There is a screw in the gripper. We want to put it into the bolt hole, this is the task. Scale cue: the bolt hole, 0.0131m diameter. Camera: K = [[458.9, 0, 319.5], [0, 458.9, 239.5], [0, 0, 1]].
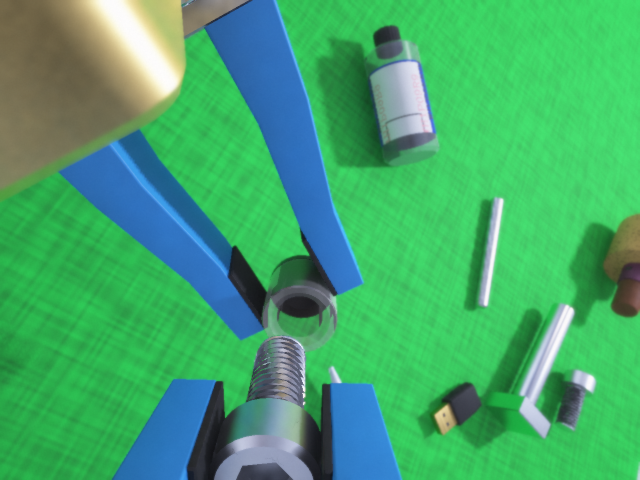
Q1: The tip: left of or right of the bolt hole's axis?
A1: Left
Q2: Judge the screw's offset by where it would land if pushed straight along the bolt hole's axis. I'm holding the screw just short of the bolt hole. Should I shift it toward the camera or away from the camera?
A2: I should shift it away from the camera.
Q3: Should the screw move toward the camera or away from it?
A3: away
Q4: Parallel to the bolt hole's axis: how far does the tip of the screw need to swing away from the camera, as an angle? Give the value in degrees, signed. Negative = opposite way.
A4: 0
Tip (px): x=281, y=355
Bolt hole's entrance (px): x=299, y=320
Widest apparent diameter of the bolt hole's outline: 47 px
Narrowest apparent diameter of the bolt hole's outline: 41 px
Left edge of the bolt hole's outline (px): x=276, y=318
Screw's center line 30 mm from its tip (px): x=268, y=451
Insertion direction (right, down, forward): [0.00, -0.33, 0.94]
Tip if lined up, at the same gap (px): x=296, y=362
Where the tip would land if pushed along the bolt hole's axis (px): x=286, y=314
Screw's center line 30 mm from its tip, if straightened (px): x=268, y=451
